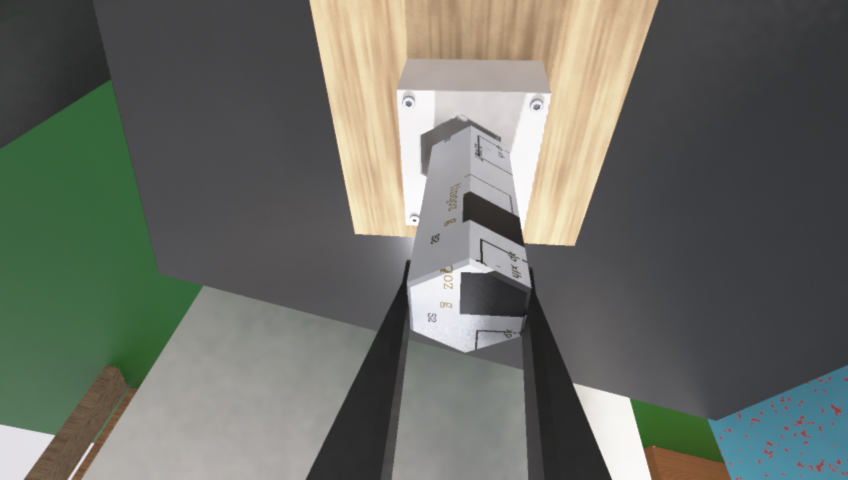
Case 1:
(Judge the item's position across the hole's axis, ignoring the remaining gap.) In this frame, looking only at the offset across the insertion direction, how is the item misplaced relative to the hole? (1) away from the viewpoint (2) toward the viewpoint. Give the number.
1
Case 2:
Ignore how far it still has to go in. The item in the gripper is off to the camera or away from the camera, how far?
Away from the camera, 3.0 mm.
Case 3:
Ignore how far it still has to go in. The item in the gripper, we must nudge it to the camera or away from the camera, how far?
To the camera, 3.0 mm.
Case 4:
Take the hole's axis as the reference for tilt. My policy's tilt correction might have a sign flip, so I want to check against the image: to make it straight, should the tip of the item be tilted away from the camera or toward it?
The tip should be tilted toward the camera.
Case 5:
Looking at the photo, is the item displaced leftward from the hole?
No
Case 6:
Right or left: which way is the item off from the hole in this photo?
It's off to the right.
